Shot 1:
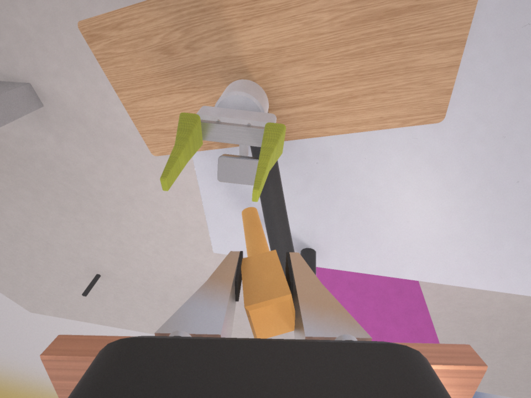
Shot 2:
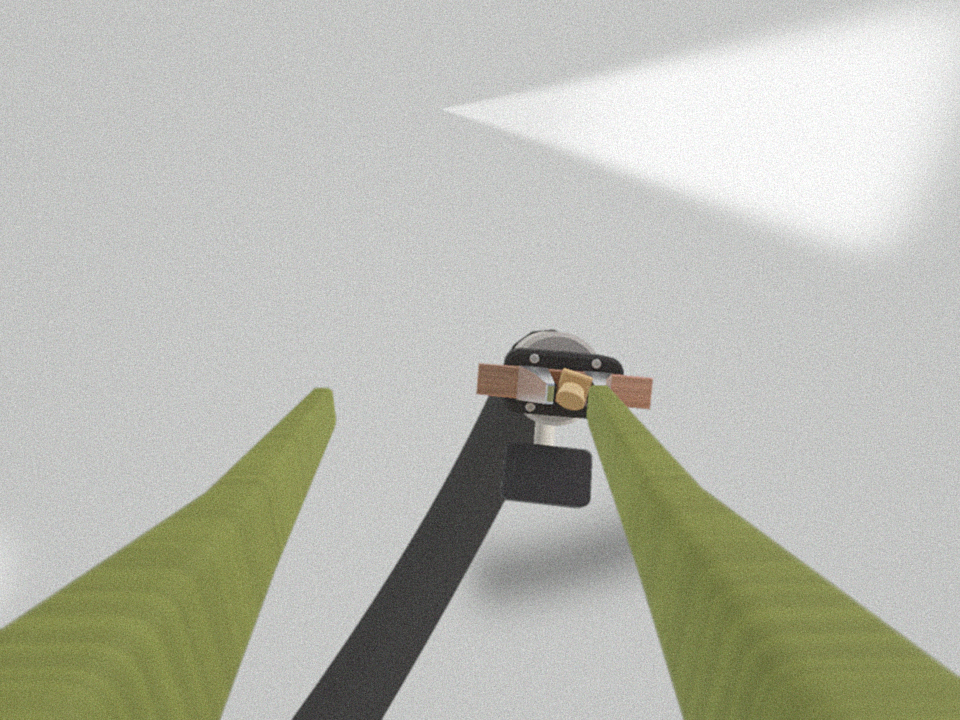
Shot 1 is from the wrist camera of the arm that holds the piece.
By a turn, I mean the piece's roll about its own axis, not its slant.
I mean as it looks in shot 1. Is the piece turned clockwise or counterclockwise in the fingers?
counterclockwise
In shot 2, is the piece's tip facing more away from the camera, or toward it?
toward
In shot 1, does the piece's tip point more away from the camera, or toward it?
away
